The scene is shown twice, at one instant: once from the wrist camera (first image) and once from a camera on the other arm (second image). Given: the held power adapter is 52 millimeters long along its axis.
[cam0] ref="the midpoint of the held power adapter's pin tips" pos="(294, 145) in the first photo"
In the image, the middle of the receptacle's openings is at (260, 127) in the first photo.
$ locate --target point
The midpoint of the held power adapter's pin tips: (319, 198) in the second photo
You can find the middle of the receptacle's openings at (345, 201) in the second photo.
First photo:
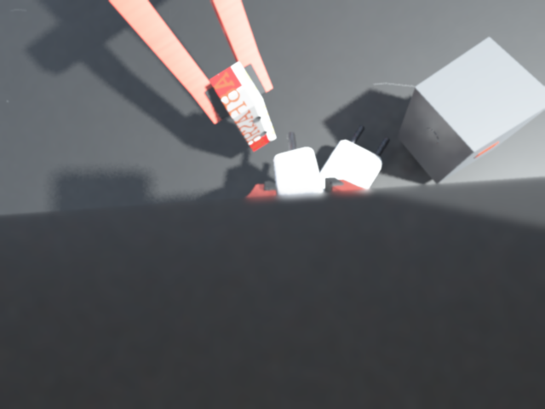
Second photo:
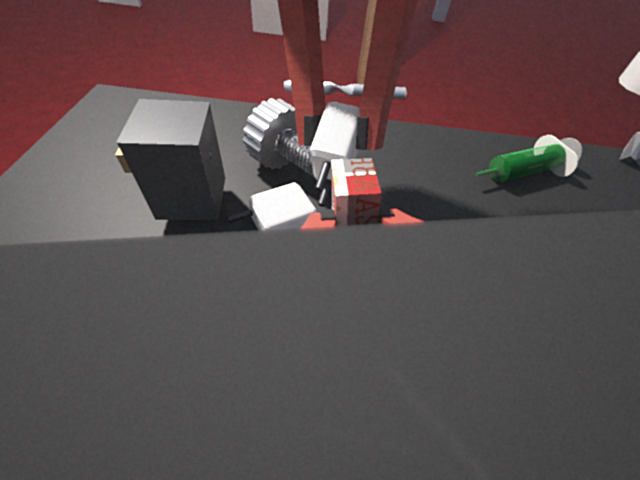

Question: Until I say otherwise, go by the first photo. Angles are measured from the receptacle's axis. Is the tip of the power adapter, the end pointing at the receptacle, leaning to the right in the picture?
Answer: Yes
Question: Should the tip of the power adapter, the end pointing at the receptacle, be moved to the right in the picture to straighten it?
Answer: No
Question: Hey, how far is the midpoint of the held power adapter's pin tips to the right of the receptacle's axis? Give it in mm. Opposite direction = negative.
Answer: 11.0
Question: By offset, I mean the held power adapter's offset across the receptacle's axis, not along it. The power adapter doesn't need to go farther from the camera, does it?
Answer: No, it doesn't.
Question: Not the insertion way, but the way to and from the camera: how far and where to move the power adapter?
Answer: 11.5 mm closer to the camera
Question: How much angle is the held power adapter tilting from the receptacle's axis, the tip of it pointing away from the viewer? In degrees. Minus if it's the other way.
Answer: 27
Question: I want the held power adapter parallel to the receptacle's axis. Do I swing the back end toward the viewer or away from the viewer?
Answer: Away
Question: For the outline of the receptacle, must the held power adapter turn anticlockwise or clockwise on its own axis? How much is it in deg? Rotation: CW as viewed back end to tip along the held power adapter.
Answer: 1 degree clockwise
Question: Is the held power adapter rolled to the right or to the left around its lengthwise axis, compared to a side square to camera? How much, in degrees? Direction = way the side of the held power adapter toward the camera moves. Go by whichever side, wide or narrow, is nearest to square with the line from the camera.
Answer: 7 degrees left
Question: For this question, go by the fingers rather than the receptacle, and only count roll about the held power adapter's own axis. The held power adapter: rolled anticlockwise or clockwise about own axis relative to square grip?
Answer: Anticlockwise
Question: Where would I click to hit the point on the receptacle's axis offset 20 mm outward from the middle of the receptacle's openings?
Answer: (278, 155)
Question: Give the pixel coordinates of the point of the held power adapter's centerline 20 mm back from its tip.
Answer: (298, 171)
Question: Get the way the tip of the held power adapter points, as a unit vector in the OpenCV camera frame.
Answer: [-0.08, -0.84, 0.54]
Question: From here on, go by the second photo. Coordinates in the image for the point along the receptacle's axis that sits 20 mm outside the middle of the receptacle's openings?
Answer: (341, 176)
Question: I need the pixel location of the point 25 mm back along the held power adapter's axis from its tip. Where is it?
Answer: (333, 159)
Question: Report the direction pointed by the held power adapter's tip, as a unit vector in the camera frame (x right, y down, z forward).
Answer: [-0.29, 0.91, -0.29]
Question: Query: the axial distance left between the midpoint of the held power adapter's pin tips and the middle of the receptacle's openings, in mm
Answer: 16.2
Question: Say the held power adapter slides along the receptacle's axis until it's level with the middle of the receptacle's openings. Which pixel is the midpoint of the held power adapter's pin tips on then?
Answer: (321, 218)
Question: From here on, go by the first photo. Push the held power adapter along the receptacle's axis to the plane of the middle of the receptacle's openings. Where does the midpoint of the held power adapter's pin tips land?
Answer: (280, 124)
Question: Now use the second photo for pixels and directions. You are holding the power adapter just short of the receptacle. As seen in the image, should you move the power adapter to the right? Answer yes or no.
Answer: Yes
